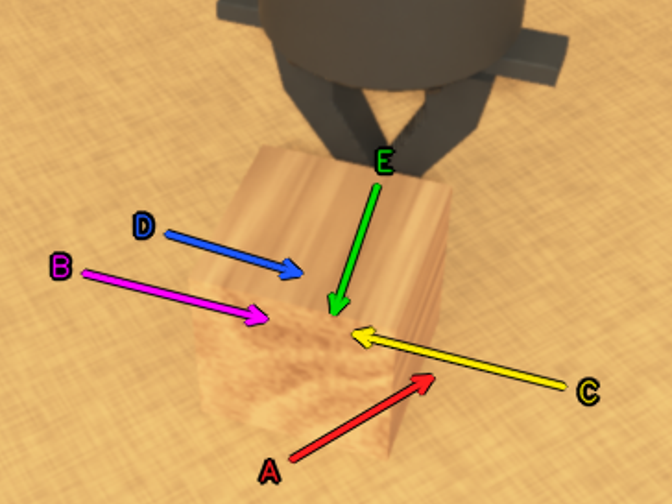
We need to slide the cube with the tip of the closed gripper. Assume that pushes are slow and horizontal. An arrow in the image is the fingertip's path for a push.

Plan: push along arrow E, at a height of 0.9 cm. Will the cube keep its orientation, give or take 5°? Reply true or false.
true
